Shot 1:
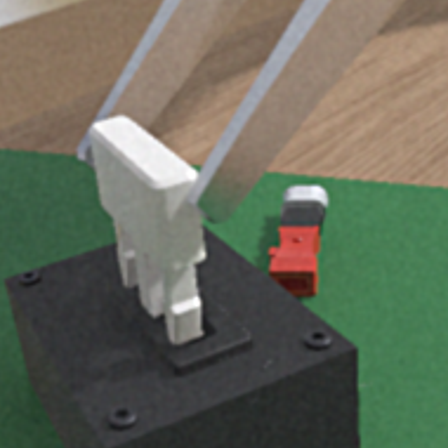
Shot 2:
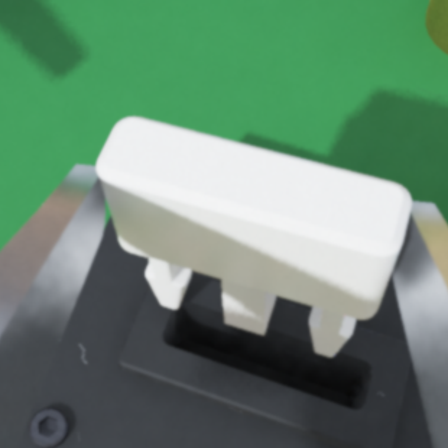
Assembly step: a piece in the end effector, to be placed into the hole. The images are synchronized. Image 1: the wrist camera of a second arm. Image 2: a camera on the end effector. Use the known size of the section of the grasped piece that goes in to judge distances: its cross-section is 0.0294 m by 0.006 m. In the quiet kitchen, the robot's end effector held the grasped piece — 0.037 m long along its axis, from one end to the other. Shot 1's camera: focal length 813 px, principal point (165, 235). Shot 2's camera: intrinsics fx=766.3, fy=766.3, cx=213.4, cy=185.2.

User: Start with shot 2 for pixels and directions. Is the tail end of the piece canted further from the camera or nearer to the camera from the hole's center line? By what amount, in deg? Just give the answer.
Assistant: 0.7° further
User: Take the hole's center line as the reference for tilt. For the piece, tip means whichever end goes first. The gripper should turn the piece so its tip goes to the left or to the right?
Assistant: So the tip goes to the left.
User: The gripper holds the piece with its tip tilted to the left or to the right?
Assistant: The tip is tilted to the right.
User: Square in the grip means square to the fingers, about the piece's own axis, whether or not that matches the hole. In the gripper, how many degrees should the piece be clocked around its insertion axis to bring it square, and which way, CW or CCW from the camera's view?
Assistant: 12.7° CCW
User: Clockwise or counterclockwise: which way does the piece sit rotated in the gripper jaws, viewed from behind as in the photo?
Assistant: Clockwise
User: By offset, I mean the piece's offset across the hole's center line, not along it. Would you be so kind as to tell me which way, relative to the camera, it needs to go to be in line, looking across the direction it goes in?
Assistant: Toward the camera
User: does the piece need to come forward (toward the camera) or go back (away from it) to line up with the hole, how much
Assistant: forward, 4.5 mm
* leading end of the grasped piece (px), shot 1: (160, 306)
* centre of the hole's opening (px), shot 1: (171, 305)
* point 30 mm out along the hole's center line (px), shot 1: (153, 178)
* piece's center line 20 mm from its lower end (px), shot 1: (149, 224)
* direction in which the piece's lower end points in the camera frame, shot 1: [0.11, 0.86, 0.51]
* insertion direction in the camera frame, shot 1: [0.13, 0.88, 0.45]
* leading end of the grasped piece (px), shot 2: (250, 311)
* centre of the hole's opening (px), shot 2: (266, 353)
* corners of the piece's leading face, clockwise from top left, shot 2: (173, 269), (343, 320), (333, 358), (159, 304)
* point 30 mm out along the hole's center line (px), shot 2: (286, 269)
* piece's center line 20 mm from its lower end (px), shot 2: (250, 250)
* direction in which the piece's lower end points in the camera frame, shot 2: [0.04, 0.52, 0.85]
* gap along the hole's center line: 3.2 mm
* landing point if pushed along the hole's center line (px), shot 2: (249, 319)
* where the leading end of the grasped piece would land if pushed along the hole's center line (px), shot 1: (162, 319)
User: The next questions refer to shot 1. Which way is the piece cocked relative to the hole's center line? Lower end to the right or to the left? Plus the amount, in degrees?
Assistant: 1.0° left
